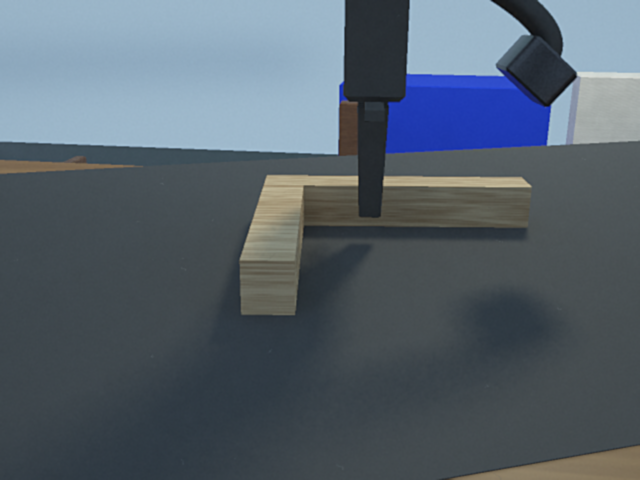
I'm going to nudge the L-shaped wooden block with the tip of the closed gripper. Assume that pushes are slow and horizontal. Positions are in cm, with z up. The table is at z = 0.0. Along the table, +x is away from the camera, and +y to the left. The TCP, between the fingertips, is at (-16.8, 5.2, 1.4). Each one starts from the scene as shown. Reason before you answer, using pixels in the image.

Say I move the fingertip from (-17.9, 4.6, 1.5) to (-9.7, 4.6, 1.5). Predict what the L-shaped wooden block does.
Center of mass: (347, 216)
Path: (381, 219) to (372, 183)
Looking along the push, its line passes 1.9 cm right of the center of mass.
Pushing on the right turns it counterclockwise.
Answer: It slides, and turns counterclockwise by about 10° (seen from above).

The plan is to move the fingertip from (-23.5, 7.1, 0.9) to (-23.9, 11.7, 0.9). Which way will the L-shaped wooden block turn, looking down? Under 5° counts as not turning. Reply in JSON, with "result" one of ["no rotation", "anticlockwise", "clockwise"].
Center of mass: (347, 216)
Path: (339, 263) to (246, 265)
Looking along the push, its line passes 6.6 cm left of the center of mass.
Pushing on the left turns it clockwise.
Answer: {"result": "clockwise"}

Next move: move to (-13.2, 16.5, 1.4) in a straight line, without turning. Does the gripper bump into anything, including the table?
Path of the gripper's tip: (369, 215) to (186, 197)
Height above the table: 1.4 cm to 1.4 cm
After 3.4 cm, a finger hits the L-shaped wooden block at (301, 192).
Answer: Yes

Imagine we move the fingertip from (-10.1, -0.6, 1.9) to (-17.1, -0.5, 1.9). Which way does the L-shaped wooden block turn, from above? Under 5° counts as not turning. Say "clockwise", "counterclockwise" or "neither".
Center of mass: (347, 216)
Path: (450, 179) to (470, 209)
Looking along the push, its line passes 7.0 cm left of the center of mass.
Pushing on the left turns it clockwise.
Answer: clockwise
